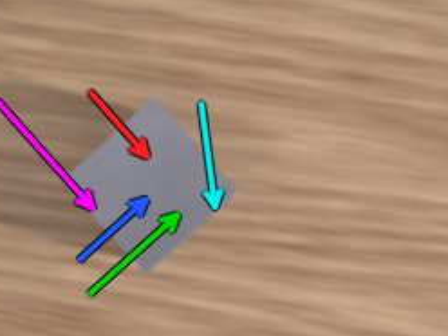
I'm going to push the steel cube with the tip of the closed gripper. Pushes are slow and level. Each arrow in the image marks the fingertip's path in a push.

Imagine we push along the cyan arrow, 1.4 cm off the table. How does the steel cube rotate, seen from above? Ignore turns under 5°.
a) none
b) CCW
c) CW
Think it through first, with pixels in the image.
The push goes from (201, 103) to (215, 206).
In the image, it goes mostly down.
The center of mass is at (155, 189).
The push's line passes right of the center of mass.
Pushing down, right of the center of mass, turns it clockwise.
Answer: c
